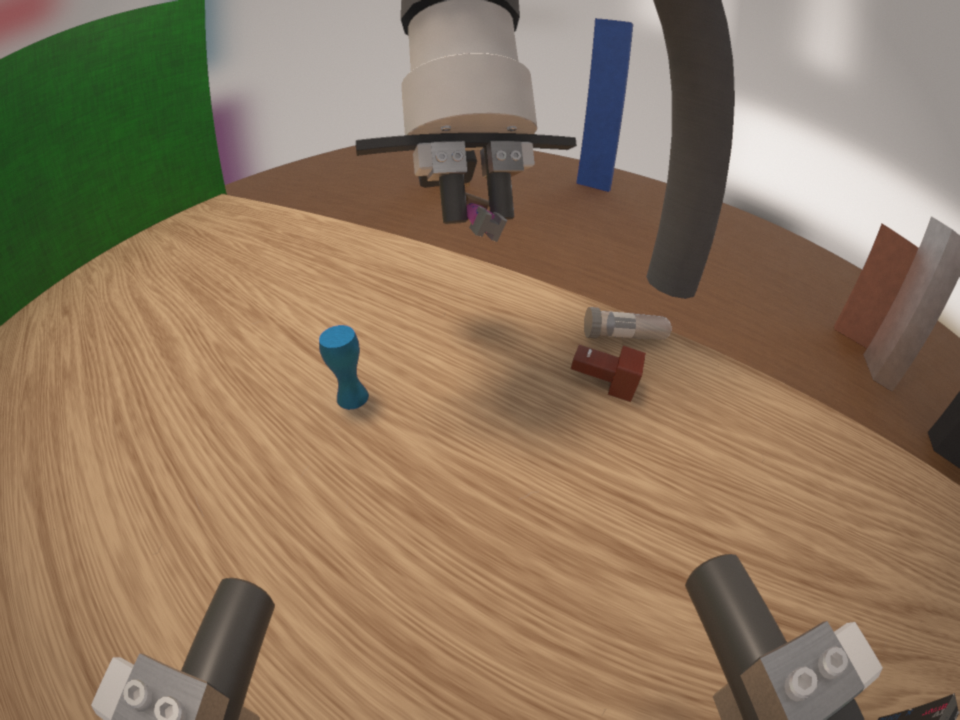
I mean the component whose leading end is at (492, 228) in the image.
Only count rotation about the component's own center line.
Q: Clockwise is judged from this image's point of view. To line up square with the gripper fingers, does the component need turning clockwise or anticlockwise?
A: anticlockwise
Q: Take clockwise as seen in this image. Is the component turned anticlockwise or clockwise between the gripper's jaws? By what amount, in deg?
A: clockwise, 23 degrees
